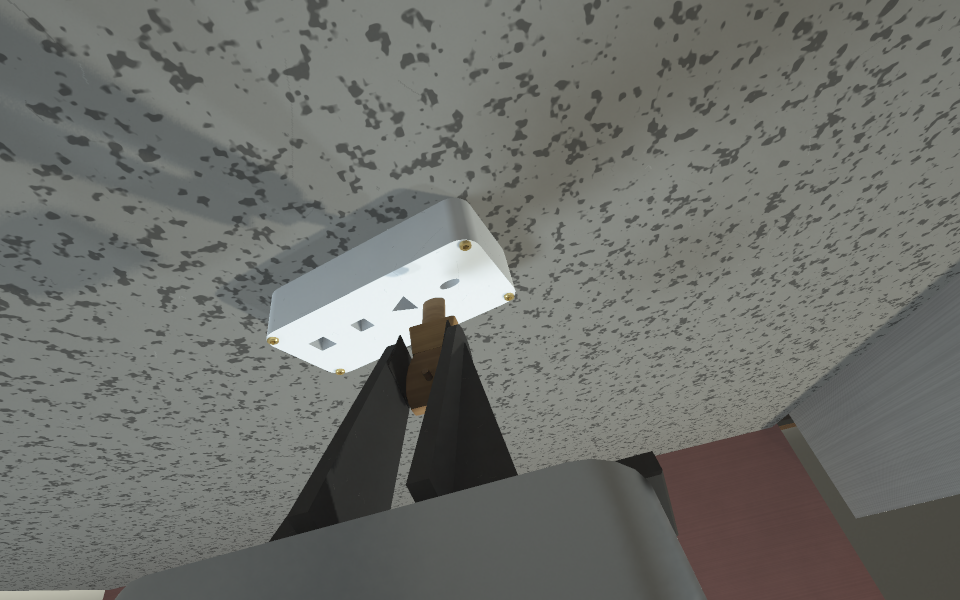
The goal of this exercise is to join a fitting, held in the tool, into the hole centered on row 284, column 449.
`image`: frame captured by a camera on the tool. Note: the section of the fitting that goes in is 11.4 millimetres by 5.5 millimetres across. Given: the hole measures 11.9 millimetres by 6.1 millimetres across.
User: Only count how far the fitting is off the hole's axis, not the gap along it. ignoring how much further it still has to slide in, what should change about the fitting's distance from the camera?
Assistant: make it farther

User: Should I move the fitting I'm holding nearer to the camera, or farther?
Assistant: I should move it farther.

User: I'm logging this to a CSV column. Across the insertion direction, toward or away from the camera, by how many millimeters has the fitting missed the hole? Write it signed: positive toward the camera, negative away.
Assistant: 9.9

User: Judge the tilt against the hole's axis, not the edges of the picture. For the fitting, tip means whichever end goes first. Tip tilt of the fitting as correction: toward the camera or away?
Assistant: As correction, the tip should be tilted 13° toward the camera.

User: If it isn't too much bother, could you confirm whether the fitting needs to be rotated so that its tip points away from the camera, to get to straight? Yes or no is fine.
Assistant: No

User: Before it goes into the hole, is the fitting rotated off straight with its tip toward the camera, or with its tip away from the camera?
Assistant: It's rotated with its tip away from the camera.

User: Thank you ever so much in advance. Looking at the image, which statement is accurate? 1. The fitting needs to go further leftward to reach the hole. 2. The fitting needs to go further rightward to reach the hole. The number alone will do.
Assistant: 2

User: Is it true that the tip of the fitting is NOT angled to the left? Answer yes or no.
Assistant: yes

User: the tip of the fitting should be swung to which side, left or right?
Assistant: left

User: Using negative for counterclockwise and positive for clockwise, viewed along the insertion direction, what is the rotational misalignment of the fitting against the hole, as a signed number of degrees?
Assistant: +11°

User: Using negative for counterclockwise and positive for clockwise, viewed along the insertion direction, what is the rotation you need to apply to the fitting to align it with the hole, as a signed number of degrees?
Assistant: -11°

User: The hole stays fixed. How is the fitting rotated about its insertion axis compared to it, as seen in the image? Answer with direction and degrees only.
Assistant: clockwise 11 degrees
